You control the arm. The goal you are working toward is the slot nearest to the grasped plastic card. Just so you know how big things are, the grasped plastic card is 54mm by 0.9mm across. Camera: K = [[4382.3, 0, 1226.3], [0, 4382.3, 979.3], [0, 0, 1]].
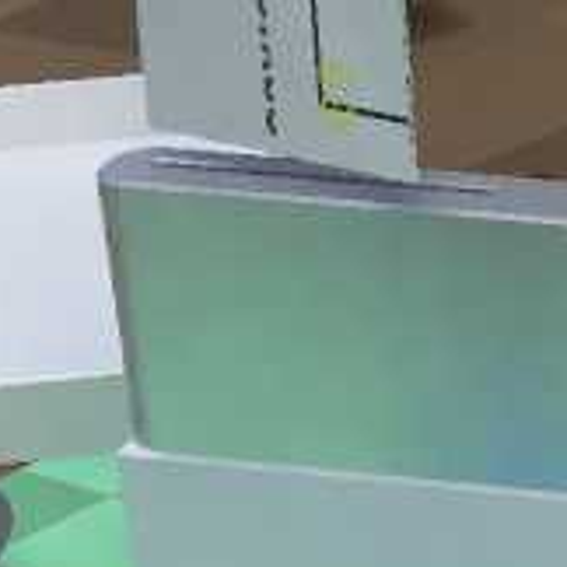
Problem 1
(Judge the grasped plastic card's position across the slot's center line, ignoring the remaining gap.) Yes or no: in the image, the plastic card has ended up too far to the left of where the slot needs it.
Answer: Yes
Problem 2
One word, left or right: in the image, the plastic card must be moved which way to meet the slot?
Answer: right
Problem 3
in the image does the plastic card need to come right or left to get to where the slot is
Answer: right
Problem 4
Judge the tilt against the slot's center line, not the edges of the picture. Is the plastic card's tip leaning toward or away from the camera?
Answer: It's leaning toward the camera.
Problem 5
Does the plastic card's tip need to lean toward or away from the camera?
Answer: It needs to lean away from the camera.
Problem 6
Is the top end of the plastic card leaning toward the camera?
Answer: No
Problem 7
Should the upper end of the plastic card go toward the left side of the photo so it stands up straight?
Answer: Yes
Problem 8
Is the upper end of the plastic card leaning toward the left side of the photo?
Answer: No
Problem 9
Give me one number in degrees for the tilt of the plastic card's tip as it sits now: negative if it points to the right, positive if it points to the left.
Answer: +2°
